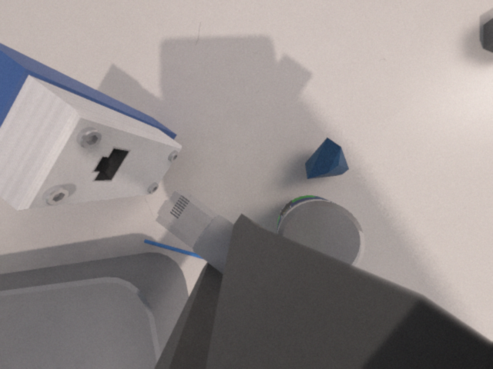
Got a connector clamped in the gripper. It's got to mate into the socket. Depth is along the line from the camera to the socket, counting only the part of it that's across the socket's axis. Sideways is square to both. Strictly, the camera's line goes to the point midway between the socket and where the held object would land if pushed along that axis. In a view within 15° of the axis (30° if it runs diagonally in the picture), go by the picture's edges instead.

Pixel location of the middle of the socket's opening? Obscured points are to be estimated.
[112, 165]
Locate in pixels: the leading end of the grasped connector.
[169, 204]
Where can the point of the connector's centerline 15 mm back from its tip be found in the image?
[206, 231]
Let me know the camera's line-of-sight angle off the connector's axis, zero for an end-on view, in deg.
72 deg
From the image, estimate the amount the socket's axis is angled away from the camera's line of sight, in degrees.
56 deg
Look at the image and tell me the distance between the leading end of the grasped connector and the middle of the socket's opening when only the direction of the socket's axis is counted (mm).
22.1 mm
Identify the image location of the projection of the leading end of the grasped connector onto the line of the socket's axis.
[165, 205]
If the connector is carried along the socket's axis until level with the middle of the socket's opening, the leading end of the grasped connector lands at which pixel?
[118, 165]
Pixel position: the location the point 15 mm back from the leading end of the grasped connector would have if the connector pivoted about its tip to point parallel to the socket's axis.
[206, 231]
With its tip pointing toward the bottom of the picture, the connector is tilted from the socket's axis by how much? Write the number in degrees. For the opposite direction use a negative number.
0
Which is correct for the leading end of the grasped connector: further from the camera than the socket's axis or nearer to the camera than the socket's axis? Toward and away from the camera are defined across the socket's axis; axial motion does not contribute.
further
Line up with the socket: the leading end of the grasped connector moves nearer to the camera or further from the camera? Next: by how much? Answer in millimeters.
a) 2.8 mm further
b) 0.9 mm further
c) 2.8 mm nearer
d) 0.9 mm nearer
c
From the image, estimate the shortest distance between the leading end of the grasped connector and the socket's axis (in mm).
3.0 mm
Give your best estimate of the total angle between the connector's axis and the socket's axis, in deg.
0 deg
